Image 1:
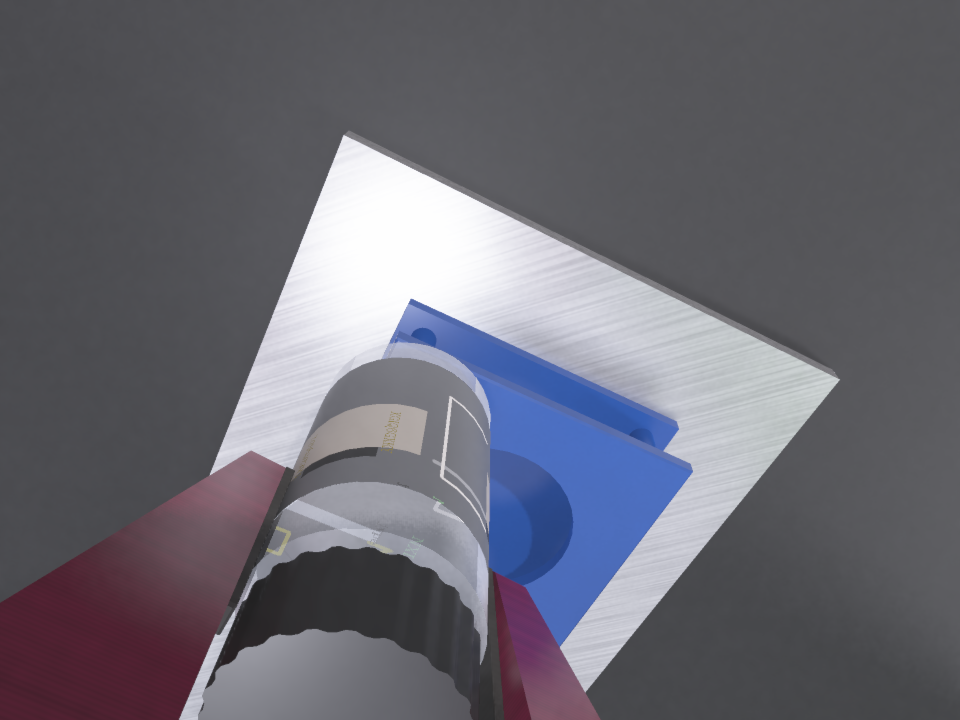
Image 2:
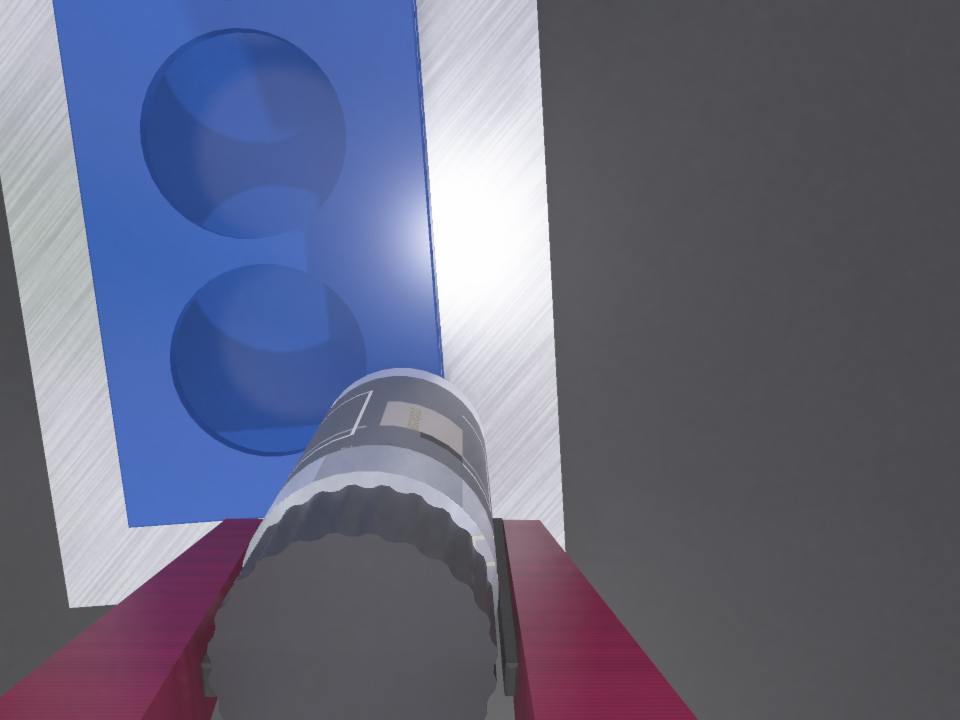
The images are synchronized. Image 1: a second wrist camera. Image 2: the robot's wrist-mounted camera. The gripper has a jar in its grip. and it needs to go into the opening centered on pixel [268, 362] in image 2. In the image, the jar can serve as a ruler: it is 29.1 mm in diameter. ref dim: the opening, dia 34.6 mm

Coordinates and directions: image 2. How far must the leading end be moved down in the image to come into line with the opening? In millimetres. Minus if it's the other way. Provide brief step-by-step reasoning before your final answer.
Leading end at [404, 444], opening at [268, 362]
Gap along the axis ≈ 0.9 mm
Pushed straight in, it lands at [404, 443]
Its miss has a component of 81.8 px down in the image
Scale that way ≈ 5.48 px/mm
Offset = 81.8 / 5.48 = 14.9 mm
=> -14.9
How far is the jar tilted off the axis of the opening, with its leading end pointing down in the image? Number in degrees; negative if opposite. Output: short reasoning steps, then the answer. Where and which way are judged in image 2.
Leading end at [404, 444]
50 mm back along its center line: [373, 580]
If it were straight, that would be at [375, 557]
The difference has a component of 22.9 px down in the image
At about 8.14 px/mm, that's 22.9 / 8.14 = 2.8 mm
Its rear end leans asin(2.8 / 50) = 3° that way, so its leading end points up in the image
=> -3
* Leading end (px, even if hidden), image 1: [408, 413]
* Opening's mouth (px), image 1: [482, 523]
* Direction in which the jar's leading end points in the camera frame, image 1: [0.02, -0.41, 0.91]
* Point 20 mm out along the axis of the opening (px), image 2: [237, 383]
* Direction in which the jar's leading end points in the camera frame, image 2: [-0.02, -0.21, 0.98]
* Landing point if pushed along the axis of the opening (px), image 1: [409, 410]
